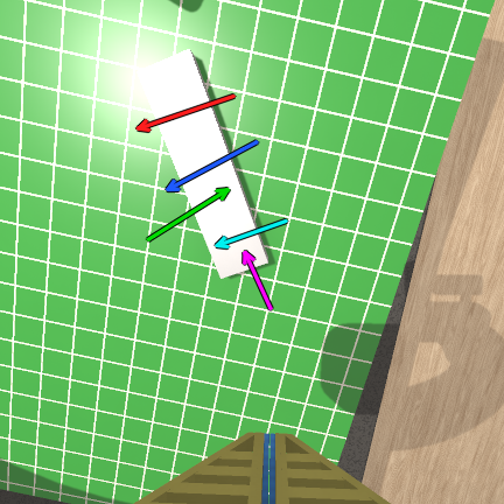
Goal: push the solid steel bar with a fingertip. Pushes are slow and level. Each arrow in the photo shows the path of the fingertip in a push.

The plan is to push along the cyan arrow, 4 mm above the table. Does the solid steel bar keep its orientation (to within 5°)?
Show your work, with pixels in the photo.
The push goes from [286, 221] to [217, 245].
In the photo, it goes mostly left.
The center of mass is at [208, 172].
The push's line passes below the center of mass.
Pushing left, below the center of mass, turns it clockwise.
Answer: No.
